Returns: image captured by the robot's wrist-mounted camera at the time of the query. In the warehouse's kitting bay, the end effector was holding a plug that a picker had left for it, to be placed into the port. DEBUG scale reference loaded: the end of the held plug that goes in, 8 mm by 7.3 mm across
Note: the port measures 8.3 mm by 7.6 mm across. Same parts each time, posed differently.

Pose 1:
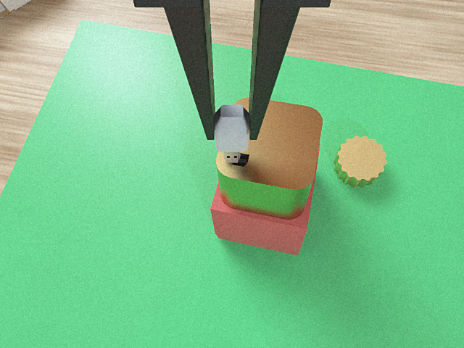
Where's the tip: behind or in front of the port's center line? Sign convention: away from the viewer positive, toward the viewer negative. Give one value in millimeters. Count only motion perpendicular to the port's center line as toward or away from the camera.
+1.1
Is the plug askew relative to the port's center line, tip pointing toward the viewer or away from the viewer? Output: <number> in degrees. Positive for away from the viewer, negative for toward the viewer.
+1
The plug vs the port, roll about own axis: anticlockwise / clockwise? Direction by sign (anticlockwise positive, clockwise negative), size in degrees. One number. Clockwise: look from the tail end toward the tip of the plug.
+14
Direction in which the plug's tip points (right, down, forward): [0.00, 0.49, 0.87]

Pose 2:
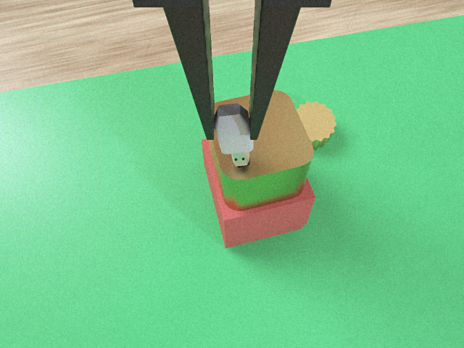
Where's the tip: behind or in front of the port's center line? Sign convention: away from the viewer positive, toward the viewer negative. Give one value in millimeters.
-2.3
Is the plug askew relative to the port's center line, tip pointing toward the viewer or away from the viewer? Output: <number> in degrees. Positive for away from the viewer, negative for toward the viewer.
-3
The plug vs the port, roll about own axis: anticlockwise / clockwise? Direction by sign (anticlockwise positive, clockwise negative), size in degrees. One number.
-15
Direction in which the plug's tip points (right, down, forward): [0.17, 0.55, 0.82]

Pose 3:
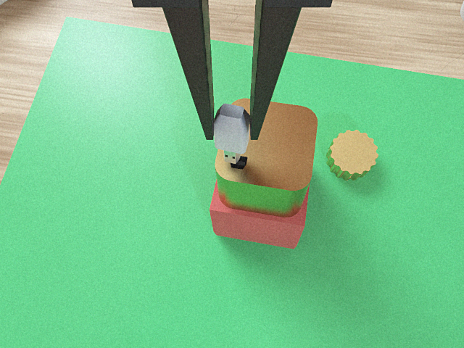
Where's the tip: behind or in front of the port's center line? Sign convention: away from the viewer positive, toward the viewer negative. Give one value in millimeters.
+0.7
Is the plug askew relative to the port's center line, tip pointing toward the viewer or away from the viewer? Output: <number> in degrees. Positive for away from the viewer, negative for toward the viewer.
-2
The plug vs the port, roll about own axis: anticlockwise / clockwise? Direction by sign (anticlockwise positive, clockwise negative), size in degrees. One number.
-4
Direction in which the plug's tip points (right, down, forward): [0.00, 0.49, 0.87]
